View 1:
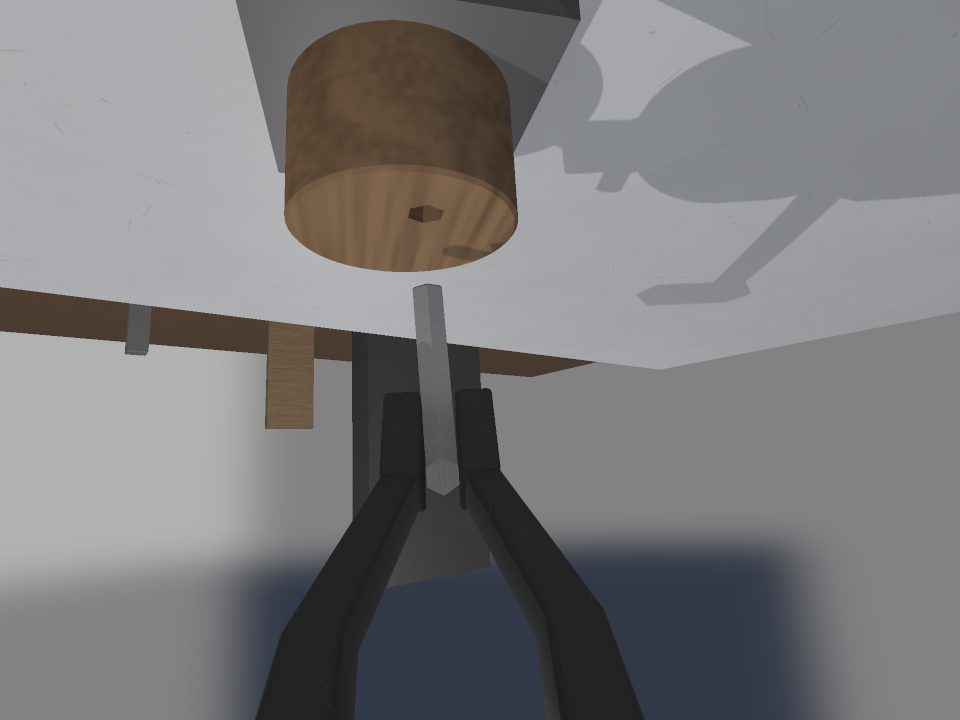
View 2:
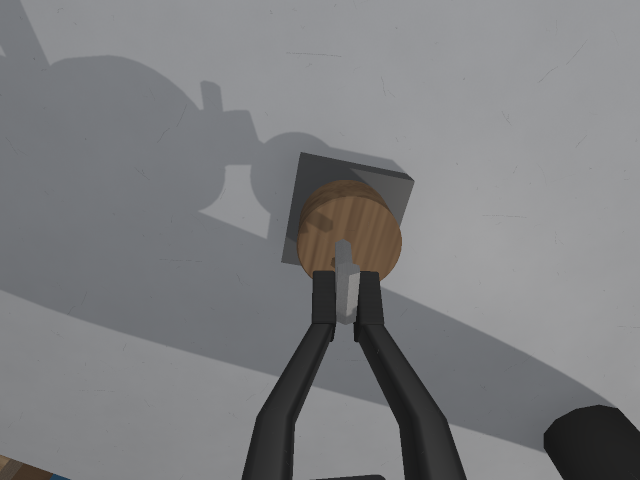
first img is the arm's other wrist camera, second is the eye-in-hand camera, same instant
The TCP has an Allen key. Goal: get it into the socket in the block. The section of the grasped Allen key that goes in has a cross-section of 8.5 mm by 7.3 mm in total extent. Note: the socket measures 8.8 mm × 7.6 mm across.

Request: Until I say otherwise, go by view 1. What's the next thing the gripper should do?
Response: Swing the Allen key's back end 3° left and 2° away from the camera, pivoting on its leading end. Twist it 10° clockwise, as seen from its back end. Shift the Allen key 16 mm toward the camera. Then push it straight in.

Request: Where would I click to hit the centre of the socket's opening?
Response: (425, 214)

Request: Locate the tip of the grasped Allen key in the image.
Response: (427, 288)

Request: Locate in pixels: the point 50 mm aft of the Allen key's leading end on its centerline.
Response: (444, 490)

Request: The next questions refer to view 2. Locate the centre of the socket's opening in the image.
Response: (338, 262)

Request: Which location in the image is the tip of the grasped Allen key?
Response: (342, 246)

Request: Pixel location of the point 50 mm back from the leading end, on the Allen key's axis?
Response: (346, 313)

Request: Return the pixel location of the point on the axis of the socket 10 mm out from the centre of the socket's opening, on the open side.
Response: (339, 272)

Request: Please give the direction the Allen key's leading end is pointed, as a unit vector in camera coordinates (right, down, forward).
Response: [0.04, -0.45, 0.89]

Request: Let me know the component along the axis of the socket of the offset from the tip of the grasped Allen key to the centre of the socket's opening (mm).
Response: 12 mm

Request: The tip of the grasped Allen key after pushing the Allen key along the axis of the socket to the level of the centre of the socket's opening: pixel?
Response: (340, 235)

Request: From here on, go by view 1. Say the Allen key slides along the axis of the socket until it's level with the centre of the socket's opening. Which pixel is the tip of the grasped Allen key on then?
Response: (425, 243)

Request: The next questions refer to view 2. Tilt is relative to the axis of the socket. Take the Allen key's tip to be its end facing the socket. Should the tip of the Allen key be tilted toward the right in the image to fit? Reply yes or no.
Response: no

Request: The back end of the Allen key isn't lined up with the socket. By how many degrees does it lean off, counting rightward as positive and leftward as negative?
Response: -3°
